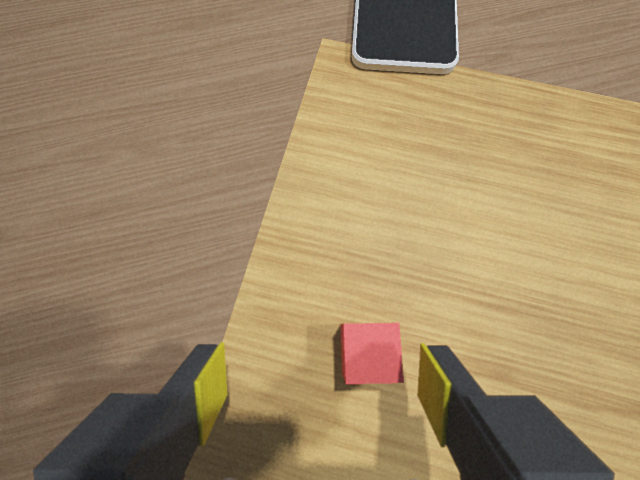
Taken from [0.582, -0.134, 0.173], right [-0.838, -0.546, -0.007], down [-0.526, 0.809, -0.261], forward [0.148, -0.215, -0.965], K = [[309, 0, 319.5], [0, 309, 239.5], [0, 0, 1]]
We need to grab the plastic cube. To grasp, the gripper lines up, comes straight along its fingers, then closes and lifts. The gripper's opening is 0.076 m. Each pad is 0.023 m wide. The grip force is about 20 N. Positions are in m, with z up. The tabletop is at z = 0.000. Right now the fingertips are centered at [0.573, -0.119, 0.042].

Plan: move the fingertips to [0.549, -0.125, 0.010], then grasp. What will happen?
It's held firmly, and lifts cleanly.

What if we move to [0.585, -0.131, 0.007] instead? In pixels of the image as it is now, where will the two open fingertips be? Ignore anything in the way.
[241, 324] and [388, 324]

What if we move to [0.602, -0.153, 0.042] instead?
[220, 259] and [396, 259]

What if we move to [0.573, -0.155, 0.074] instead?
[264, 283] and [501, 283]

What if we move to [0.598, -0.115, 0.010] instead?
[200, 338] and [350, 338]

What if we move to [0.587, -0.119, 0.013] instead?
[220, 343] and [375, 343]

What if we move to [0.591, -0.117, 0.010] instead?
[214, 341] and [365, 342]

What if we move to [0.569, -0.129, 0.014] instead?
[261, 346] and [418, 347]
